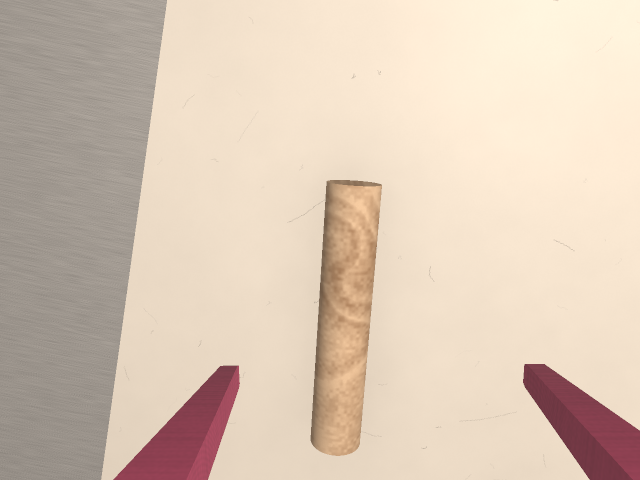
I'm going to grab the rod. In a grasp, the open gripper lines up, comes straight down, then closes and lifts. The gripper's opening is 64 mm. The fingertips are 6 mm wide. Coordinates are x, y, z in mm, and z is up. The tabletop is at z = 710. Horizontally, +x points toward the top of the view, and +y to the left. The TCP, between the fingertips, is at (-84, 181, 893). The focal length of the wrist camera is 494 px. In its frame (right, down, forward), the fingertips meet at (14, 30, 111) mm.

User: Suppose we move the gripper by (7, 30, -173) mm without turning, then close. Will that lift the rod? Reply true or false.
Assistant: false

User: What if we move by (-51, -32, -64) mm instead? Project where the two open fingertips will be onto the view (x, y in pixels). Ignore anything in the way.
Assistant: (360, 418) and (533, 418)

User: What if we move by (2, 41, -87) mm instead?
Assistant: (177, 265) and (337, 263)

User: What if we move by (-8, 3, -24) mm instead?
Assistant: (245, 358) and (477, 357)
